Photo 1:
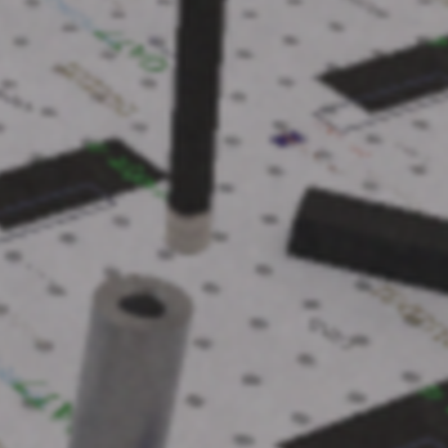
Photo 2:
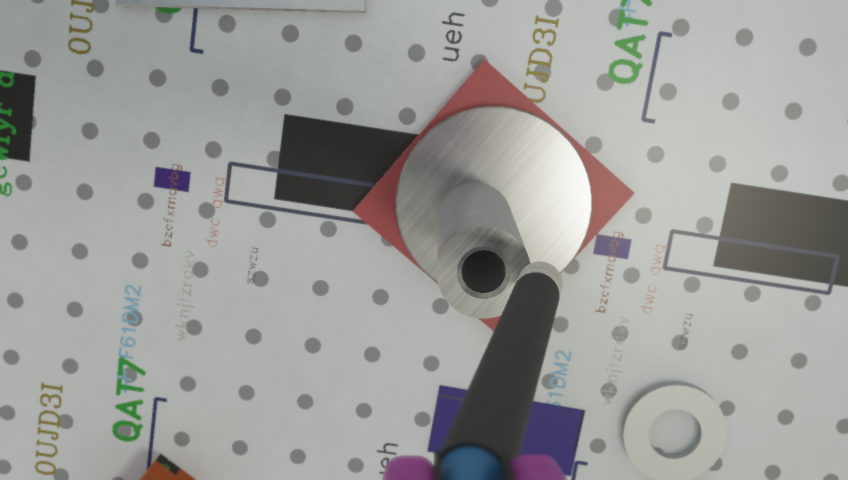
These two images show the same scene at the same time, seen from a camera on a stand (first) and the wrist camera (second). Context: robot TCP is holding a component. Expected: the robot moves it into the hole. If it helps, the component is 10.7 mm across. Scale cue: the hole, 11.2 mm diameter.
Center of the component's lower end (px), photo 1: (187,243)
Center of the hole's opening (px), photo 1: (143,302)
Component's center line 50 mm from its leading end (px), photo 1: (198,69)
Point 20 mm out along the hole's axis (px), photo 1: (156,230)
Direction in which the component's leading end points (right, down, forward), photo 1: [0.08, 0.69, 0.72]
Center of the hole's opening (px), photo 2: (483,272)
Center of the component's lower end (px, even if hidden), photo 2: (540,282)
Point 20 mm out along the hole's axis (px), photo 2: (486,292)
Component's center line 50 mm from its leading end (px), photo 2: (519,343)
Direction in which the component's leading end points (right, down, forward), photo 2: [0.20, -0.19, 0.96]
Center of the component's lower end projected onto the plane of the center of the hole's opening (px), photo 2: (536,271)
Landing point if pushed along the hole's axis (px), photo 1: (179,283)
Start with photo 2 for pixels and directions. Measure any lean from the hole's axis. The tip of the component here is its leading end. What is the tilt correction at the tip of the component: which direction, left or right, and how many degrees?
Left, 10°
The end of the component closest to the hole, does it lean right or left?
It leans right.
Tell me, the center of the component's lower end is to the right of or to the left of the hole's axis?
Right
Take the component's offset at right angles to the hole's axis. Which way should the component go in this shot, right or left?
It should go left.
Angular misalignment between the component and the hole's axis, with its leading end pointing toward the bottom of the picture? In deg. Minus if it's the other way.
0
